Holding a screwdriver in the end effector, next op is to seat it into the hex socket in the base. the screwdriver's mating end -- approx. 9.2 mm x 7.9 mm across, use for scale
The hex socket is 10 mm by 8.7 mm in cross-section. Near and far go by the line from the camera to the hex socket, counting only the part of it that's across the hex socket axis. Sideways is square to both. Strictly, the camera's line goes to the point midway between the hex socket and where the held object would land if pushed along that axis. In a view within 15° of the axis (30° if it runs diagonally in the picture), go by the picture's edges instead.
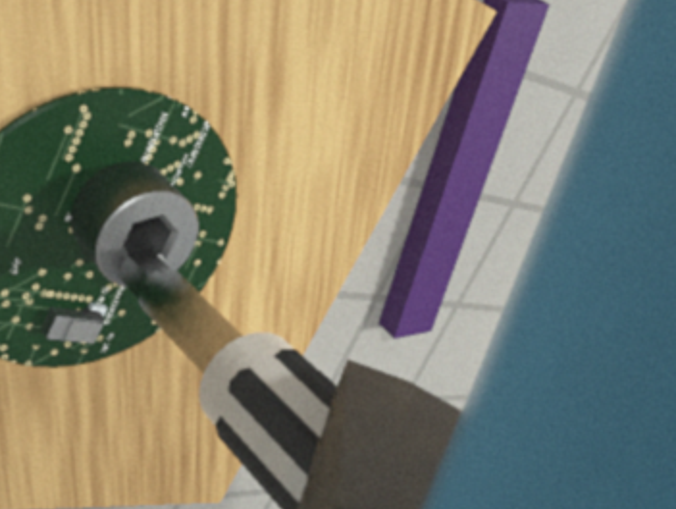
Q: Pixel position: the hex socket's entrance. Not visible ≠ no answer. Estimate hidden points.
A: (149, 241)
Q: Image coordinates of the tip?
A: (138, 268)
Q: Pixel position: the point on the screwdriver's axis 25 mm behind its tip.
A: (200, 331)
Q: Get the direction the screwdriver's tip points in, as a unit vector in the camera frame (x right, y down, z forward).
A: [-0.55, -0.47, 0.69]
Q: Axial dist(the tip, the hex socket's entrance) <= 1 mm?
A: Yes
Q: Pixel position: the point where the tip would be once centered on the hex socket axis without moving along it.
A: (151, 243)
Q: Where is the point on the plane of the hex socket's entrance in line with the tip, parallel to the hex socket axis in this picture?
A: (137, 266)
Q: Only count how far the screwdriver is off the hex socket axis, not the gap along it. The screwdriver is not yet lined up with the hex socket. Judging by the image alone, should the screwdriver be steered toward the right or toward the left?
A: Toward the right
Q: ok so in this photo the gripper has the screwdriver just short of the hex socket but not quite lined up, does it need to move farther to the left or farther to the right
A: farther to the right
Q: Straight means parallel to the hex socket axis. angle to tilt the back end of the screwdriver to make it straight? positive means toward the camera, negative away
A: -7.0°
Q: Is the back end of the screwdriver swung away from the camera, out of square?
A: No
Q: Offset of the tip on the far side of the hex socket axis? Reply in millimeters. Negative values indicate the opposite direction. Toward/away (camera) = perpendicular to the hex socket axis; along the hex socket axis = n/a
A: 2.8
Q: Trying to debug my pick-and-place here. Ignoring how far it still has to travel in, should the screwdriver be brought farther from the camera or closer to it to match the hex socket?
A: Closer
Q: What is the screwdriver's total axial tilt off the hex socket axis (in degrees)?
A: 7.7
